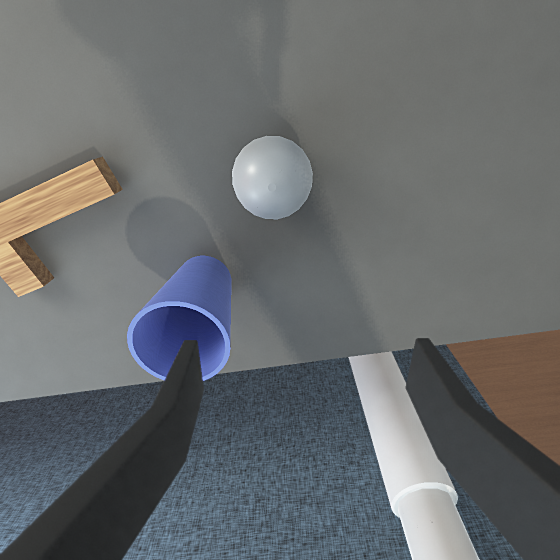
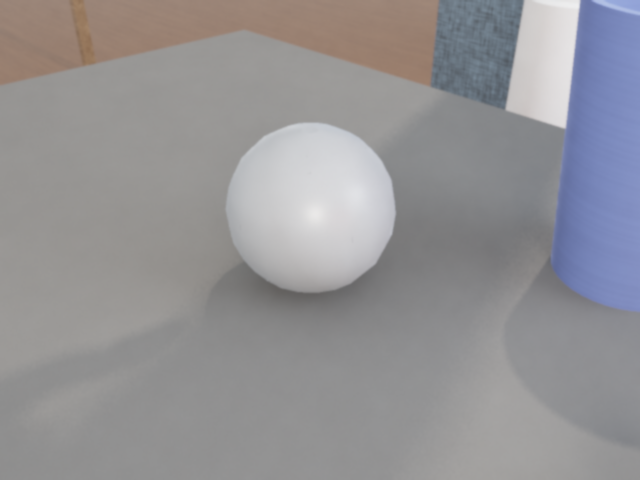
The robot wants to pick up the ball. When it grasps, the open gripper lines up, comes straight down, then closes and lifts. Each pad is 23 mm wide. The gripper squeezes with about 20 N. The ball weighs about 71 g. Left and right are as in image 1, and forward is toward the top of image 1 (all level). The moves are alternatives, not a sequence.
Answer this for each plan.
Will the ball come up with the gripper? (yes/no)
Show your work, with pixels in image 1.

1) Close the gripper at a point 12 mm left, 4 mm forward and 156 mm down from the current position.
Open fingertips: (224, 221) and (324, 221)
Their height above the table: 49 mm
Way in: clear.
The fingers overlap it by 7 mm from their tips.
They meet a corner or a slope.
That's too steep for friction to hold.
Answer: no

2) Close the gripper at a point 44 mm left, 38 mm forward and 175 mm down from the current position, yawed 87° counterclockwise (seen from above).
Open fingertips: (232, 219) and (230, 116)
Their height above the table: 31 mm
Way in: clear.
The fingers overlap it by 23 mm from their tips.
They only catch its edge, so the first finger pushes it aside.
Answer: no

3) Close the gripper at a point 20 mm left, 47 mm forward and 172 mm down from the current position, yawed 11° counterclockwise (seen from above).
Open fingertips: (213, 168) and (313, 148)
Their height above the table: 33 mm
Way in: clear.
The fingers overlap it by 27 mm from their tips.
Width at the pads: 59 mm
Once gripped, the pads press on it about 15° from head-on.
Weight: about 71 g
Center of mass: (272, 178), 16 mm horizontally from the middle of where it's gripped
The pads can hold that.
Answer: yes

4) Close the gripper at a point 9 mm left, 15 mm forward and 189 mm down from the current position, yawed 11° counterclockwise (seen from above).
Open fingertips: (233, 205) and (323, 187)
Their height above the table: 16 mm
Way in: clear.
The fingers overlap it by 44 mm from their tips.
Width at the pads: 59 mm
Once gripped, the pads press on it about 10° from head-on.
Weight: about 71 g
Center of mass: (272, 178), 18 mm horizontally from the middle of where it's gripped
The pads can hold that.
Answer: yes

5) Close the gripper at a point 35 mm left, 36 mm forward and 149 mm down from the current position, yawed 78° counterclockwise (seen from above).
Open fingertips: (233, 231) and (249, 121)
Their height above the table: 57 mm
Way in: clear.
The fingers overlap it by 2 mm from their tips.
They meet a corner or a slope.
That's too steep for friction to hold.
Answer: no

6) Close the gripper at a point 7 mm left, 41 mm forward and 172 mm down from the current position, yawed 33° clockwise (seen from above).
Open fingertips: (236, 137) and (322, 193)
Their height above the table: 33 mm
Way in: clear.
The fingers overlap it by 28 mm from their tips.
Width at the pads: 60 mm
Once gripped, the pads press on it about 10° from head-on.
Weight: about 71 g
Center of mass: (272, 178), 11 mm horizontally from the middle of where it's gripped
The pads can hold that.
Answer: yes

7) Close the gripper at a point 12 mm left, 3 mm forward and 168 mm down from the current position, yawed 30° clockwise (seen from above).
Open fingertips: (231, 194) and (314, 241)
Their height above the table: 37 mm
Way in: a finger hits the ball at (236, 184).
Answer: no
